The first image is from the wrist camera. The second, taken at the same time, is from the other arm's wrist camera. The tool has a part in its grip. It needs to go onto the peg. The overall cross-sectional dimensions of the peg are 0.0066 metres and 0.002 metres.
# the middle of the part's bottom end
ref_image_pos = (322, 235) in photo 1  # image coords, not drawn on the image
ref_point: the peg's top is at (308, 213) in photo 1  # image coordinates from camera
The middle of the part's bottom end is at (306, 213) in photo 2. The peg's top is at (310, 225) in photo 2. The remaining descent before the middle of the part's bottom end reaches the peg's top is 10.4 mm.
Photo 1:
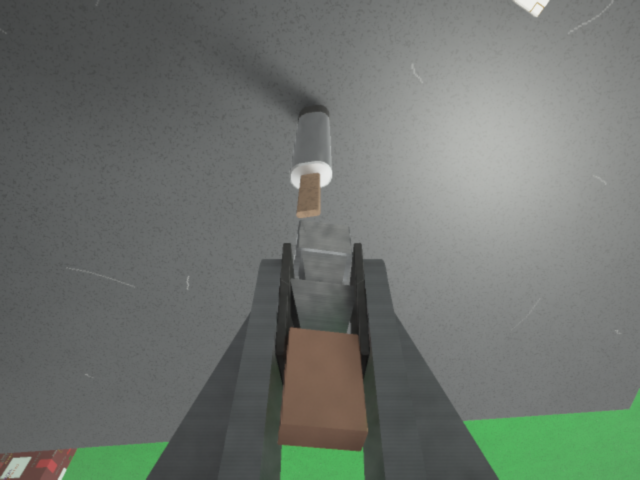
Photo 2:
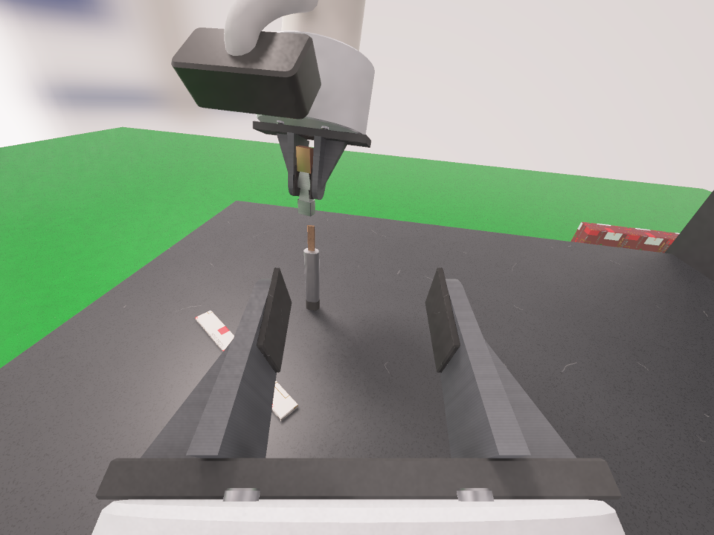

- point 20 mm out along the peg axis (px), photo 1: (305, 256)
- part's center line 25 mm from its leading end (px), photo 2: (305, 184)
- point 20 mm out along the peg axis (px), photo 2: (310, 203)
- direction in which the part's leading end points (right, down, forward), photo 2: [-0.07, 0.83, 0.56]
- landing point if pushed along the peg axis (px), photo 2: (307, 224)
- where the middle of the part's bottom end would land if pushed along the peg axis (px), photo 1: (322, 215)

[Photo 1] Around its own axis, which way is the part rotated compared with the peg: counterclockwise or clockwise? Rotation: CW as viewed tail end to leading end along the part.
clockwise

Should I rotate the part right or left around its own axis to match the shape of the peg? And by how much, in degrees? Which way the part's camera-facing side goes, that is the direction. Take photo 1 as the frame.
18° left

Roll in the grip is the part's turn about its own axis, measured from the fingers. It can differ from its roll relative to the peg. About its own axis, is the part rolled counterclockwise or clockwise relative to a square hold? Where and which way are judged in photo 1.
clockwise

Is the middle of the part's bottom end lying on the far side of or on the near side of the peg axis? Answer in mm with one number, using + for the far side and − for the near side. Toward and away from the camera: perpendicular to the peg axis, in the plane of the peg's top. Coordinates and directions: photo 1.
0.4

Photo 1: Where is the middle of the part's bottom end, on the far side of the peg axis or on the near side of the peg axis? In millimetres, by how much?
0.4 mm to the far side

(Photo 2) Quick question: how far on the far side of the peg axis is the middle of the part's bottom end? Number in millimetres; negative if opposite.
2.0

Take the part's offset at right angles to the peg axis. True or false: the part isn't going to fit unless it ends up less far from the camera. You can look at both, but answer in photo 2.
True
